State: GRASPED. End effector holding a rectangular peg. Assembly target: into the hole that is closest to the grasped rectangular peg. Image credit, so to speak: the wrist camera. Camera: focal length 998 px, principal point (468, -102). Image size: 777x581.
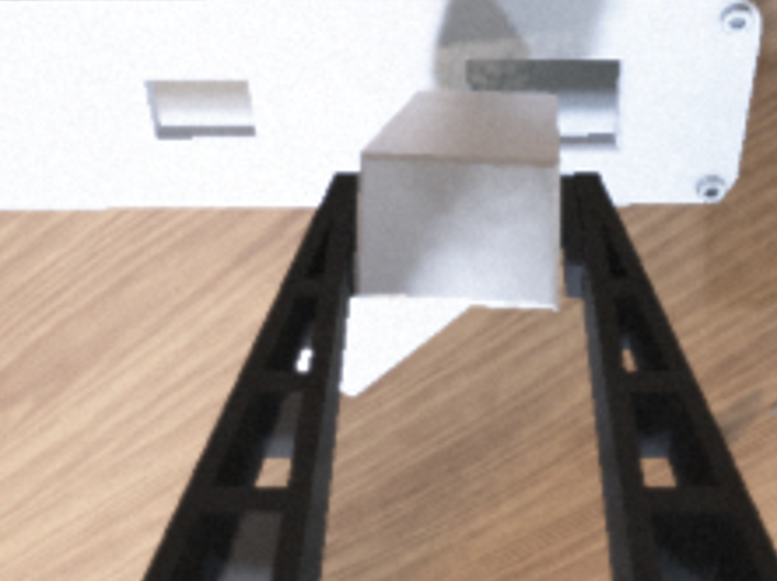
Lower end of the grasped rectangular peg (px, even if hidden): (486, 140)
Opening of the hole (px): (545, 107)
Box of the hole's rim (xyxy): [470, 62, 624, 149]
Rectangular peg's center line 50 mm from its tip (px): (464, 207)
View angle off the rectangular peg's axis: 11°
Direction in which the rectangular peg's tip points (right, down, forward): [0.08, 0.05, 1.00]
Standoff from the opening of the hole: 10 mm
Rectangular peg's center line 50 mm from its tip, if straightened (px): (491, 375)
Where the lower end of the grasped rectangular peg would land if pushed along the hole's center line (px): (485, 106)
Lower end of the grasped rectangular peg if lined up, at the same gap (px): (549, 141)
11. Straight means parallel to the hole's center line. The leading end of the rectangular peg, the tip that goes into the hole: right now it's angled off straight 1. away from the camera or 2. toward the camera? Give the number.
1
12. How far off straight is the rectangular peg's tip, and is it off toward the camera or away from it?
32°, away from the camera
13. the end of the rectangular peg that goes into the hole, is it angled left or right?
right
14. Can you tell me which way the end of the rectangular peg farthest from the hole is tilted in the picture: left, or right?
Left
